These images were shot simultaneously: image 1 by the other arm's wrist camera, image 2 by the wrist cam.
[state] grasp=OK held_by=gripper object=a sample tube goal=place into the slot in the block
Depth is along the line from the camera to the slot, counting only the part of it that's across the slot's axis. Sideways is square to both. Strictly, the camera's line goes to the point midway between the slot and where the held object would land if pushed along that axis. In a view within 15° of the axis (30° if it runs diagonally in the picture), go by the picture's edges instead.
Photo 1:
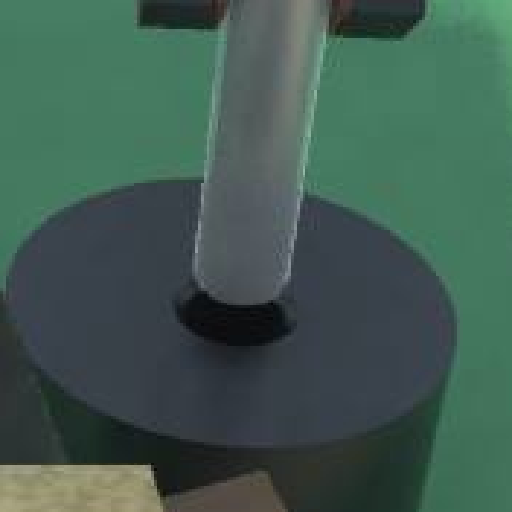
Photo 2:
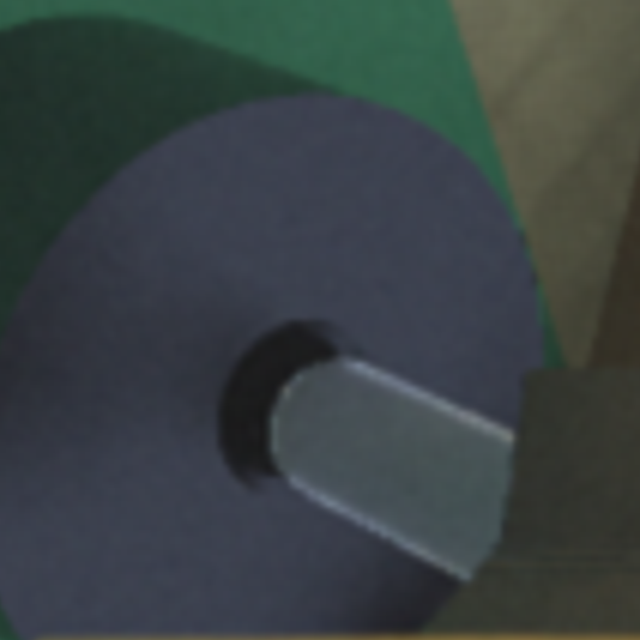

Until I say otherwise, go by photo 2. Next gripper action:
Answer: It's lined up and straight, so push it straight in.
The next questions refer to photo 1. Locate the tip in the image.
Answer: (239, 280)
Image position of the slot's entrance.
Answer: (235, 308)
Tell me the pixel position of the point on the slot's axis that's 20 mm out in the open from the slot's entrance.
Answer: (260, 126)
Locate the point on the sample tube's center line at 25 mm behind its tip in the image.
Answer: (271, 44)
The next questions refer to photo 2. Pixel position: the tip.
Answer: (323, 422)
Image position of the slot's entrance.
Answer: (295, 408)
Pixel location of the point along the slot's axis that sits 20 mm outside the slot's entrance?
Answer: (484, 504)
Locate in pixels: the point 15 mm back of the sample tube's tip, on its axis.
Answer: (467, 494)
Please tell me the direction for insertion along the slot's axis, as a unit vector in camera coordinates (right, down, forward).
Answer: [-0.64, -0.27, 0.72]
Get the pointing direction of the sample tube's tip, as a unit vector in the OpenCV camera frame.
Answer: [-0.65, -0.27, 0.71]
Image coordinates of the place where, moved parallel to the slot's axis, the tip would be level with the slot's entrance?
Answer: (295, 408)
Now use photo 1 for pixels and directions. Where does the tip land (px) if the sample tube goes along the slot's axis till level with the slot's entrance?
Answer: (235, 307)
